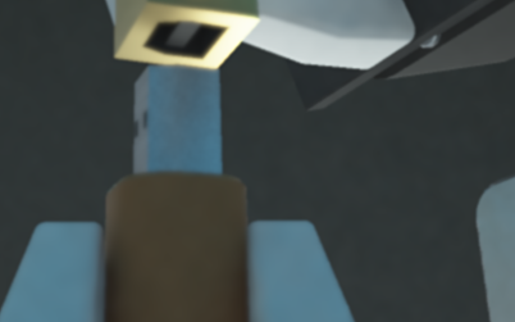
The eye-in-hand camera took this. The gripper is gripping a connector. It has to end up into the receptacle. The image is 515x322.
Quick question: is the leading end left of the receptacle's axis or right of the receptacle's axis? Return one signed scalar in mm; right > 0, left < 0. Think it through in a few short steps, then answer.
Leading end at [174, 76], receptacle at [183, 39]
Gap along the axis ≈ 3.7 mm
Pushed straight in, it lands at [173, 45]
Its miss has a component of 10.2 px left
Scale that way ≈ 9.16 px/mm
Offset = 10.2 / 9.16 = 1.1 mm
So: -1.1

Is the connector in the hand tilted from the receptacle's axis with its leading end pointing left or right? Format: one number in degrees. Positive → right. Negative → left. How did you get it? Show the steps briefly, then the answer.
Leading end at [174, 76]
20 mm back along its center line: [174, 266]
If it were straight, that would be at [178, 263]
The difference has a component of 4.2 px left
At about 10.23 px/mm, that's 4.2 / 10.23 = 0.4 mm
Its back end leans asin(0.4 / 20) = 1° that way, so its leading end points right
So: 1

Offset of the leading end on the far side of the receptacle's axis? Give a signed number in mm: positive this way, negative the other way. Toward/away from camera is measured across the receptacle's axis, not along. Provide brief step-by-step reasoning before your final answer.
Leading end at [174, 76], receptacle at [183, 39]
Gap along the axis ≈ 3.7 mm
Pushed straight in, it lands at [173, 45]
Its miss has a component of 6.3 px farther from the camera
Scale that way ≈ 4.23 px/mm
Offset = 6.3 / 4.23 = 1.5 mm
So: 1.5

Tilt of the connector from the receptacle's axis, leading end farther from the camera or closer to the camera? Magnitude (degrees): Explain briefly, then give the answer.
If it were straight, the connector would be seen about 65° from end-on
It's seen about 70° from end-on
Its back end leans 70 - 65 = 5° farther from the camera, so its leading end points closer to the camera
So: Closer, 5°
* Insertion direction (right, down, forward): [-0.03, -0.91, 0.42]
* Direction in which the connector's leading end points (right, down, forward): [-0.01, -0.94, 0.35]
